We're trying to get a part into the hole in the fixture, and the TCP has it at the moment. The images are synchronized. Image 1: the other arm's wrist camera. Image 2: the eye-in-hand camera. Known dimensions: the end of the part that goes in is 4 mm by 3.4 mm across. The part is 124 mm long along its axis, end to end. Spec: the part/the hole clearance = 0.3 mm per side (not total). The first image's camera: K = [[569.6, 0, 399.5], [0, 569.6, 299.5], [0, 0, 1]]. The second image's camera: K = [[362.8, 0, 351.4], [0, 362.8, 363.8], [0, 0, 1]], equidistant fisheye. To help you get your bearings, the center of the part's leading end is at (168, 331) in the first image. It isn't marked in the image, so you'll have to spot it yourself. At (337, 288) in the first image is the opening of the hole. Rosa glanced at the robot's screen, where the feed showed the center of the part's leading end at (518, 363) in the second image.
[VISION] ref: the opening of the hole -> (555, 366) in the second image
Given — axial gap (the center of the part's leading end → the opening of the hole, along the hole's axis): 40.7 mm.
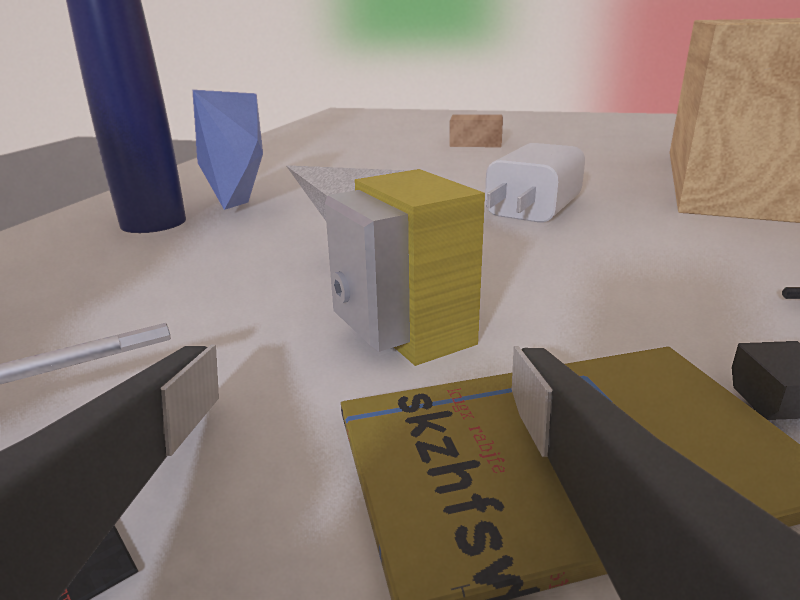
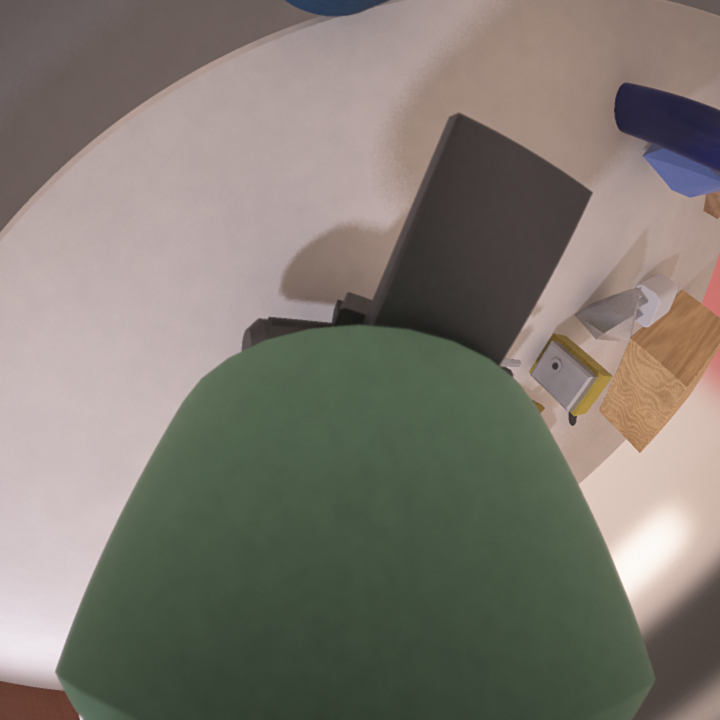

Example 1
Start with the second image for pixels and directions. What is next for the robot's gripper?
It's lined up and straight, so slide it straight in.
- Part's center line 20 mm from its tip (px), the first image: (66, 357)
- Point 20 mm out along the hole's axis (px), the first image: (260, 307)
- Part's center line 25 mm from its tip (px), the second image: (487, 361)
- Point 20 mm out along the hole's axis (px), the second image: (538, 365)
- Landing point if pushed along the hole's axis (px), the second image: (555, 365)
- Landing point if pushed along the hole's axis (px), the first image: (337, 288)
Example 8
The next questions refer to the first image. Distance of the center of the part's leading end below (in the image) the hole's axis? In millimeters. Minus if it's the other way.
0.0
